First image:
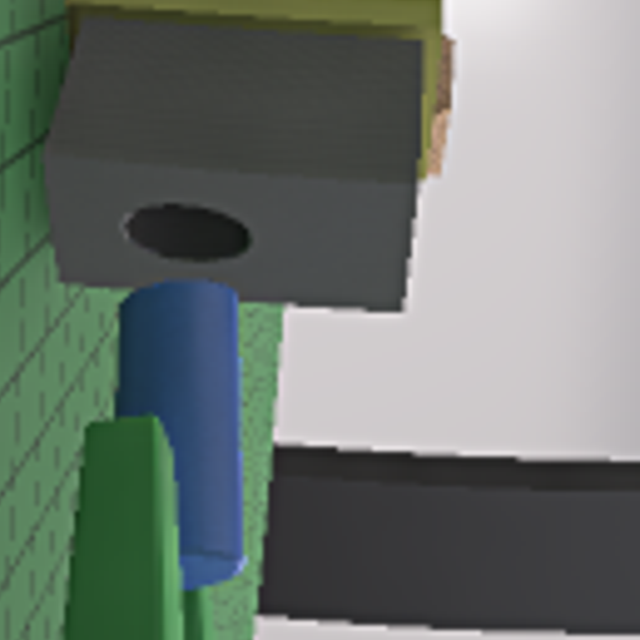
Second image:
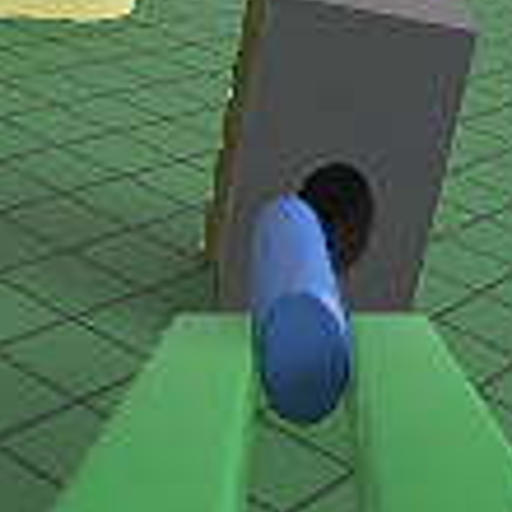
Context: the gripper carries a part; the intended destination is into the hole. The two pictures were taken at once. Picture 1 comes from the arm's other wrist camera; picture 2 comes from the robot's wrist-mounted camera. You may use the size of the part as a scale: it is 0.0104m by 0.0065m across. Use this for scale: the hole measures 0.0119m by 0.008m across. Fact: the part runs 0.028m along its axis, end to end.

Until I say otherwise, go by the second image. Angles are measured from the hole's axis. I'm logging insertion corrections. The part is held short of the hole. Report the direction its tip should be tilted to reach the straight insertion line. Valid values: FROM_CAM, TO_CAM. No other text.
TO_CAM
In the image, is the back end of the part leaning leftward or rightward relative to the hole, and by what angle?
Rightward, 2°
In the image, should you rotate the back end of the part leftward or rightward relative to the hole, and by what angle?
Leftward, 2°
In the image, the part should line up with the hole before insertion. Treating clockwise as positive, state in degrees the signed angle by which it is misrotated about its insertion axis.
-11°
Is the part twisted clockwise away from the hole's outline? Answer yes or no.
No
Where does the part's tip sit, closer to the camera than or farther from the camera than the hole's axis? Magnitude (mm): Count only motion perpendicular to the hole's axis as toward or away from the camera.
2.2 mm closer
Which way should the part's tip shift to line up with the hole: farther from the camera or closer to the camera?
farther
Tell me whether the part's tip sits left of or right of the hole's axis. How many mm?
4.2 mm left
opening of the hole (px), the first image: (186, 234)
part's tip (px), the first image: (178, 299)
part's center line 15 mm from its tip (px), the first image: (177, 441)
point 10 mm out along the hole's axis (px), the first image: (170, 315)
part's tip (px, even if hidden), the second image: (287, 253)
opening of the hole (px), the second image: (330, 222)
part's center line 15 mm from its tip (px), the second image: (295, 304)
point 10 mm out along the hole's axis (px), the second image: (335, 265)
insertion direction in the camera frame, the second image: [-0.01, -0.36, 0.93]
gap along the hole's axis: 11.6 mm
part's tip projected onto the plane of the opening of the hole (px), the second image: (285, 204)
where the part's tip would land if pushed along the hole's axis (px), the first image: (196, 203)
